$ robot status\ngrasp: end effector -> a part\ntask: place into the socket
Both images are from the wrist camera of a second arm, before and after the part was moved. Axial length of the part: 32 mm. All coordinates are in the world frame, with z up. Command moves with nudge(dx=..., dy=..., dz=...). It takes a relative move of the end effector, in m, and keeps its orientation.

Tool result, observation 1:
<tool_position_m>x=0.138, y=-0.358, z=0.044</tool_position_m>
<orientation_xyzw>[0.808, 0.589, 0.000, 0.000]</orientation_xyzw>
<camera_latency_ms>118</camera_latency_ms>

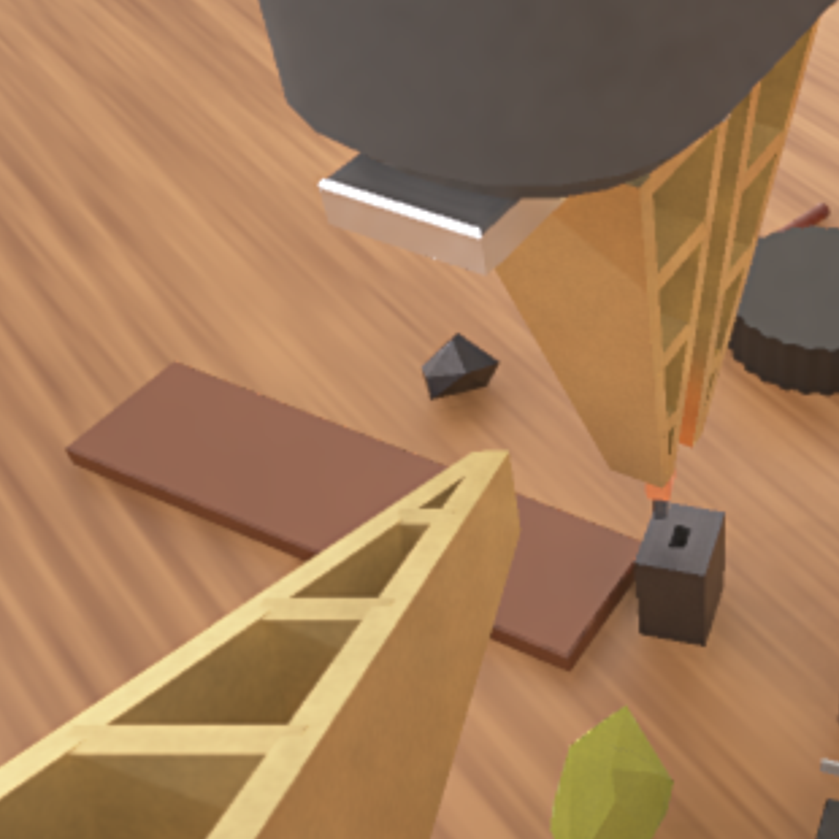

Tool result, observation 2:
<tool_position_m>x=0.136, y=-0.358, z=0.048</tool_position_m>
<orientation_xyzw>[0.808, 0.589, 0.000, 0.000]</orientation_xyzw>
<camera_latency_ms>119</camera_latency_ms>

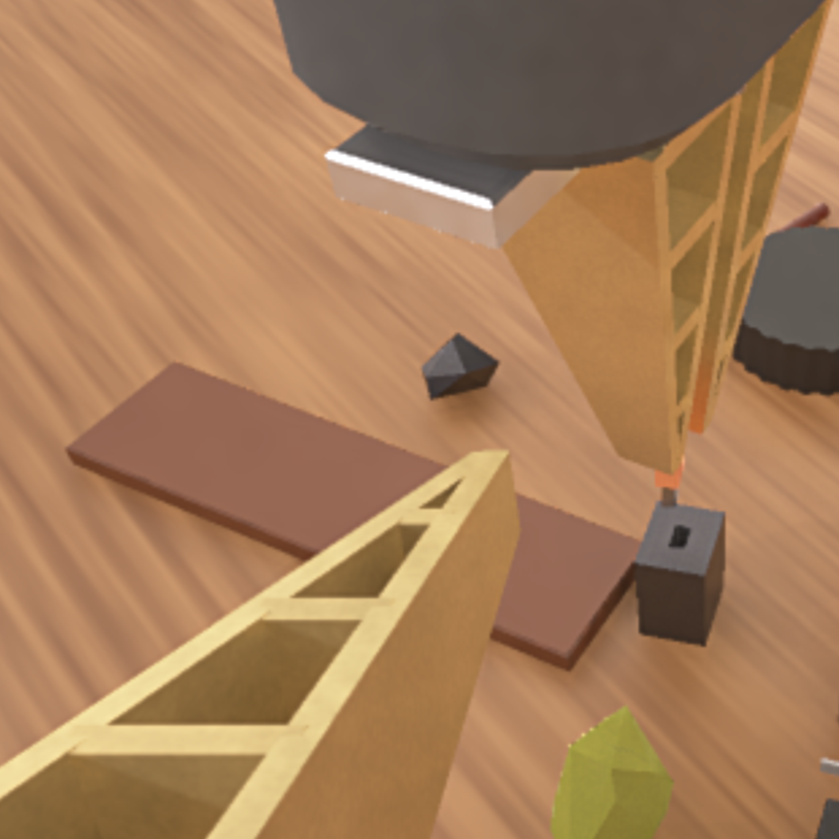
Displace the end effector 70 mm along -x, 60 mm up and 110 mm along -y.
nudge(dx=-0.070, dy=-0.110, dz=0.060)

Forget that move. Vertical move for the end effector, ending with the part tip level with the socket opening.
nudge(dx=0.000, dy=0.000, dz=-0.010)
